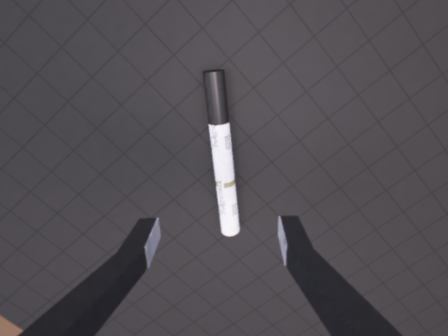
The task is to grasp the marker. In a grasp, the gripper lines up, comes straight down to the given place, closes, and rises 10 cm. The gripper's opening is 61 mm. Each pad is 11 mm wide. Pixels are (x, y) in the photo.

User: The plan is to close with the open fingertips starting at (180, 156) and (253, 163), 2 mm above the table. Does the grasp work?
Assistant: Yes
